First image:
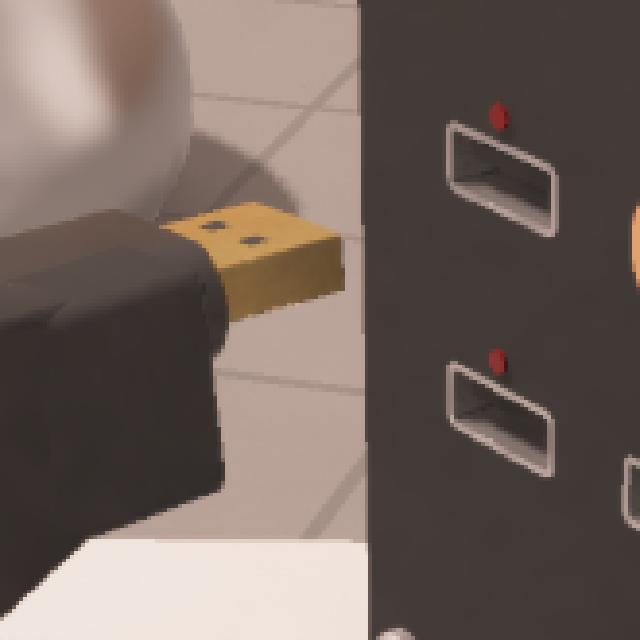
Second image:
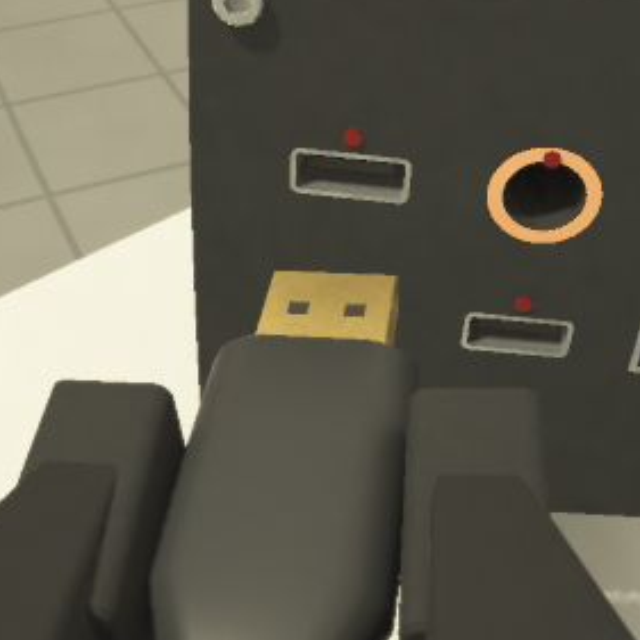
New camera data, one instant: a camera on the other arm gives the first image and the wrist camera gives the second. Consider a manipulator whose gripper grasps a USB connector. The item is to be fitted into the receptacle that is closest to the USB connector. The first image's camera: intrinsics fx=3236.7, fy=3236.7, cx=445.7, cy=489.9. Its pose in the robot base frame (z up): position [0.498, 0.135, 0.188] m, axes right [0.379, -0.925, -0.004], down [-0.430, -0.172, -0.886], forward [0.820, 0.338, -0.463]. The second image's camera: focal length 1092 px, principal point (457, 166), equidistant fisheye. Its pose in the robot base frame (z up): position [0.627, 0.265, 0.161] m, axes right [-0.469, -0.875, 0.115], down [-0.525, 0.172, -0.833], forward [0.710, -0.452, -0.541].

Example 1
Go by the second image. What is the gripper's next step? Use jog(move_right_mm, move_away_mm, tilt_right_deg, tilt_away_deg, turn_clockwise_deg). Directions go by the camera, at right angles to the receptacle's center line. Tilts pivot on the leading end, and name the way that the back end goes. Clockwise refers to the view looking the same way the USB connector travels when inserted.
jog(-0.7, 0.1, 2, 0, 7)
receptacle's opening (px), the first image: (501, 178)
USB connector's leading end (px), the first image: (300, 244)
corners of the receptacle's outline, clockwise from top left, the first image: (452, 127), (551, 172), (551, 230), (452, 183)
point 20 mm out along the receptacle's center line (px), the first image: (295, 241)
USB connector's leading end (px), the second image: (336, 289)
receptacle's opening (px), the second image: (350, 175)
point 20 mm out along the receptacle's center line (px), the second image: (329, 289)
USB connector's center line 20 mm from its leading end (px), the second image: (303, 438)
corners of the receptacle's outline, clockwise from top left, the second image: (296, 152), (406, 164), (402, 199), (295, 187)
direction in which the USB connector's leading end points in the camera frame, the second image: [0.05, -0.53, 0.85]
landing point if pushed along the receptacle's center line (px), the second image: (356, 176)
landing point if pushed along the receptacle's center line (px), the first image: (506, 180)
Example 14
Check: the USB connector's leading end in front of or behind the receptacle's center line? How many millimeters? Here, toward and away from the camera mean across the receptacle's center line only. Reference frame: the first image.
0.6 mm in front
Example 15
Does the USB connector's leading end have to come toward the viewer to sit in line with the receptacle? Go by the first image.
no
